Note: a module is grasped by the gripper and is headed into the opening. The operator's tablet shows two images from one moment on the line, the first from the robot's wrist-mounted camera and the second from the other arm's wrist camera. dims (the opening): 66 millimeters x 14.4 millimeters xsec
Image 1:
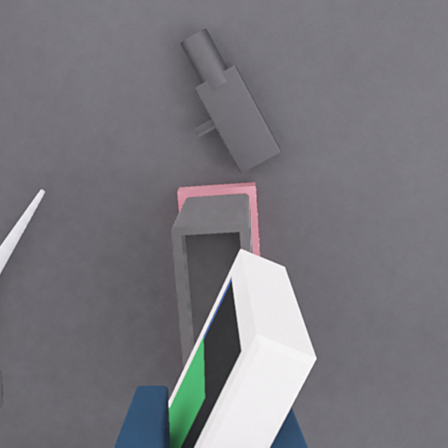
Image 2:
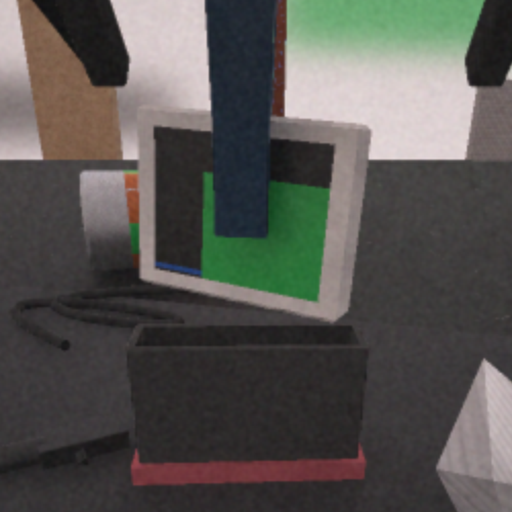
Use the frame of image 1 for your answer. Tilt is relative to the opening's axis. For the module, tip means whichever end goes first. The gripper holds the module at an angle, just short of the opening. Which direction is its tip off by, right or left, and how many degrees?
Left, 4 degrees

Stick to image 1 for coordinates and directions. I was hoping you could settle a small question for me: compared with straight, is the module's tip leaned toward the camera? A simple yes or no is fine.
Yes

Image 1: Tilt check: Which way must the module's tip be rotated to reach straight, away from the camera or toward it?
The tip must be rotated 3° away from the camera.

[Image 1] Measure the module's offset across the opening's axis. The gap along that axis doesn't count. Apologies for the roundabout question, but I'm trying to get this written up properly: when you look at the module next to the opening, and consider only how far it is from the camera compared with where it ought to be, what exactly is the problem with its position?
It's too close to the camera

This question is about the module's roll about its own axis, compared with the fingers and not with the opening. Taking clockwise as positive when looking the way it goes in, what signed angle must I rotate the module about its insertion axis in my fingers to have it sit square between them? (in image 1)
-25°

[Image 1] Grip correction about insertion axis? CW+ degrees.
-25°

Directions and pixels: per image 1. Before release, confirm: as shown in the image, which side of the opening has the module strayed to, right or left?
Left

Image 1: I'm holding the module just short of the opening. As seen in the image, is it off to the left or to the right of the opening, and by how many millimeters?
To the left, 2.7 mm

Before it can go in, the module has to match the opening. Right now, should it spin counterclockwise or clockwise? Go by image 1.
counterclockwise

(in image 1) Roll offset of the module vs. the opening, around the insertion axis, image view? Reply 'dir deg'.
cw 28

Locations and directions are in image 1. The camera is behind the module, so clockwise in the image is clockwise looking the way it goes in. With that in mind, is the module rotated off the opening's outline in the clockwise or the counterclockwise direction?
It's rotated off in the clockwise direction.
